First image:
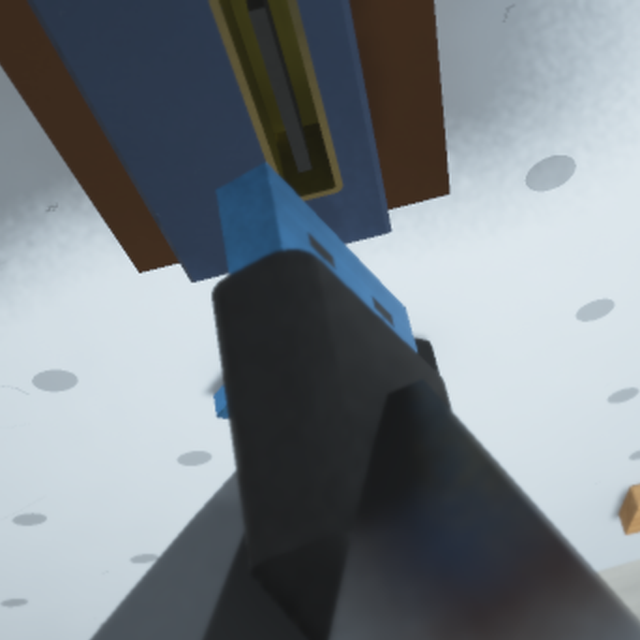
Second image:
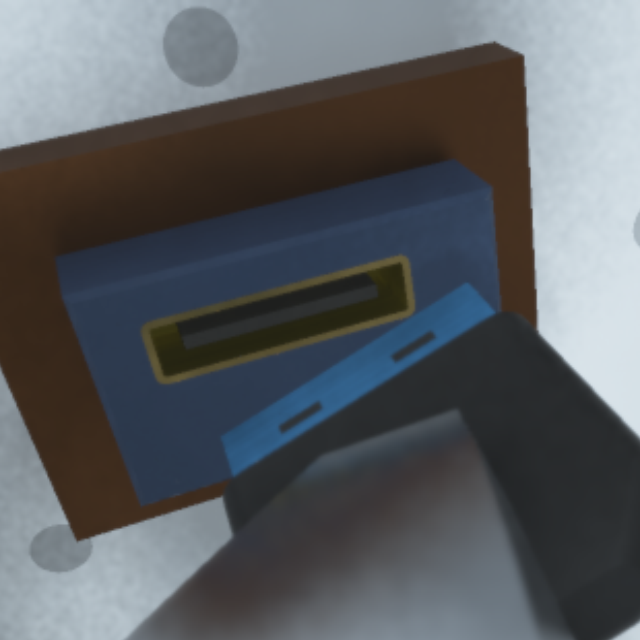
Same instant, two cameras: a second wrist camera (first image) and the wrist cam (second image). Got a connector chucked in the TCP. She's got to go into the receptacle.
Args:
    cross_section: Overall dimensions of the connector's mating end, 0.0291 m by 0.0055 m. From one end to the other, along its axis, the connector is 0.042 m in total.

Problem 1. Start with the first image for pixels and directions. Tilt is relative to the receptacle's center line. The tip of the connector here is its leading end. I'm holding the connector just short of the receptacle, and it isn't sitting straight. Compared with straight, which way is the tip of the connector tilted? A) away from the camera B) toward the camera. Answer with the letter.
A
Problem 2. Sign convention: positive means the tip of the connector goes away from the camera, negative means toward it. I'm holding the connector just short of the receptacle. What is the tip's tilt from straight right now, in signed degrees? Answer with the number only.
2
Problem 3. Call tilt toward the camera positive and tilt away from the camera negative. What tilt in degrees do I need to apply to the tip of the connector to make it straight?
+2°
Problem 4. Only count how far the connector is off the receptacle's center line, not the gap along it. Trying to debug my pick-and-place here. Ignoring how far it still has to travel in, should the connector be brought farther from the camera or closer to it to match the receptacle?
Closer
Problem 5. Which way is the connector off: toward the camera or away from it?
Away from the camera, 3.1 mm.
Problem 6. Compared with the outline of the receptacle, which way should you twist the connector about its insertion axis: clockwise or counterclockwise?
Twist it clockwise.
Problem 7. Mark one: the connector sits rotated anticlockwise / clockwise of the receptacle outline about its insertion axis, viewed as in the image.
anticlockwise
